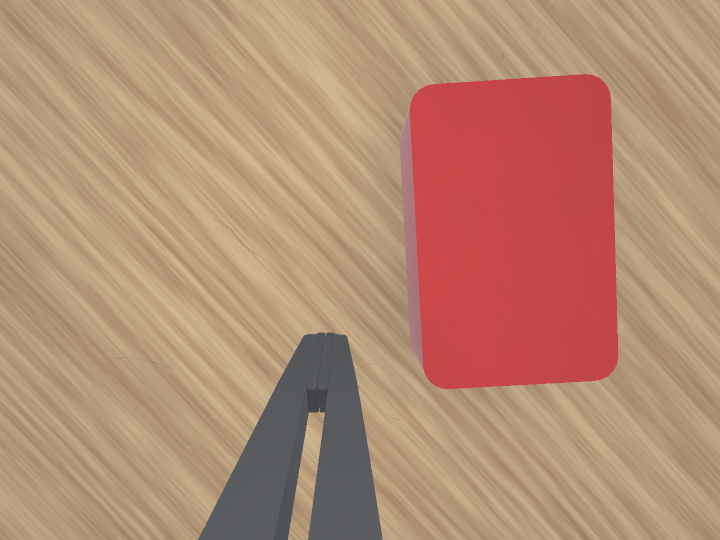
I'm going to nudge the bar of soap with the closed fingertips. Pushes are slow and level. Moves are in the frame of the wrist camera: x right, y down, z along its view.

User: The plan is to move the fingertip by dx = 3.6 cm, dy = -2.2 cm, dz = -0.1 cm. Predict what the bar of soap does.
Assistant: It slides along with almost no turn.
